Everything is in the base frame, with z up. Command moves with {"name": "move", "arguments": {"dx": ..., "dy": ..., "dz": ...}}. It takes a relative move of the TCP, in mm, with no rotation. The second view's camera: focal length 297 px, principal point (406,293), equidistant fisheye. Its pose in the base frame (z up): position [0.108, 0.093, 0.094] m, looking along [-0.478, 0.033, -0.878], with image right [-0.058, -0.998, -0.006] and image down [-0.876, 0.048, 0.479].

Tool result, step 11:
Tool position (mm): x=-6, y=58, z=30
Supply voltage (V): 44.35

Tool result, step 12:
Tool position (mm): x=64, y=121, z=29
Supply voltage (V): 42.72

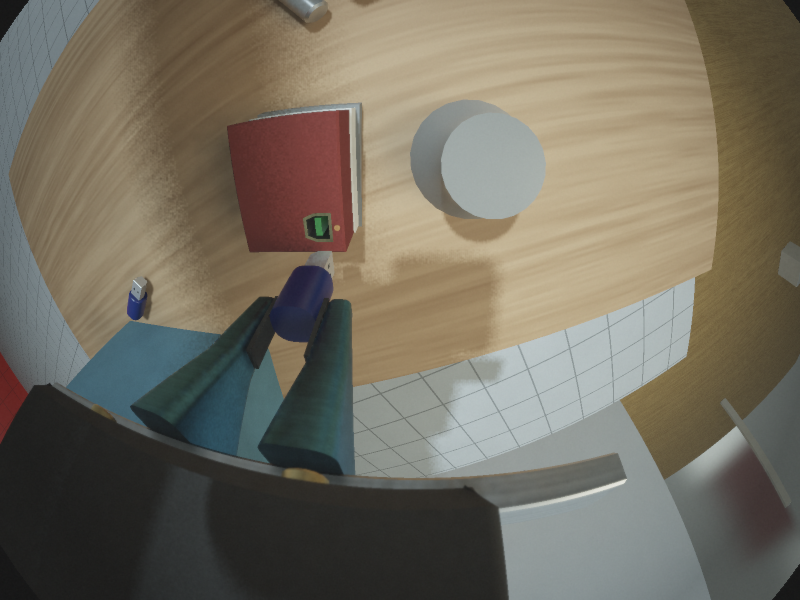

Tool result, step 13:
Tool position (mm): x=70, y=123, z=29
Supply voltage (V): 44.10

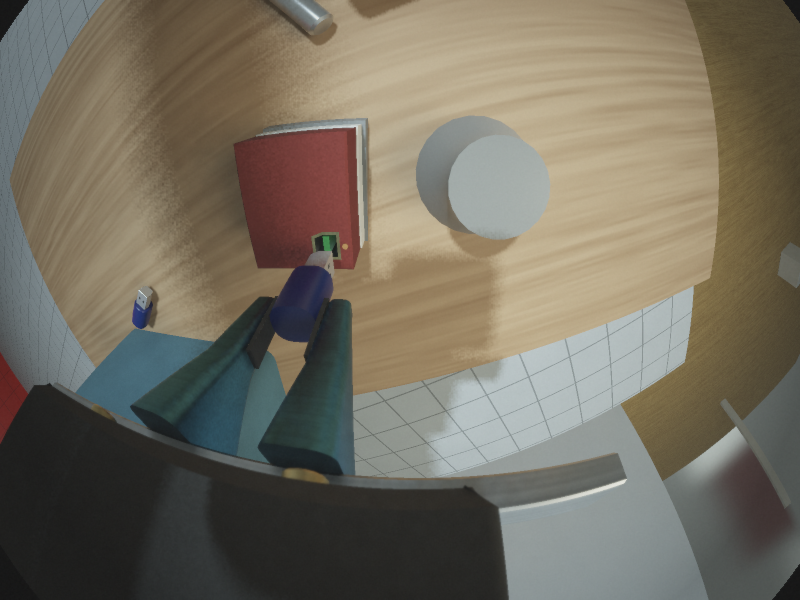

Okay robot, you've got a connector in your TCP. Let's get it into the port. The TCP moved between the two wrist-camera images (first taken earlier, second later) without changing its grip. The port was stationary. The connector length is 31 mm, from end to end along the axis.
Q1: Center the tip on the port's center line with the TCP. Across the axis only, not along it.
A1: {"name": "move", "arguments": {"dx": 3, "dy": 0, "dz": 0}}

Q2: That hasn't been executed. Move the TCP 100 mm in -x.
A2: {"name": "move", "arguments": {"dx": -100, "dy": 0, "dz": 0}}

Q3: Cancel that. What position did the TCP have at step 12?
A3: x=64, y=121, z=29
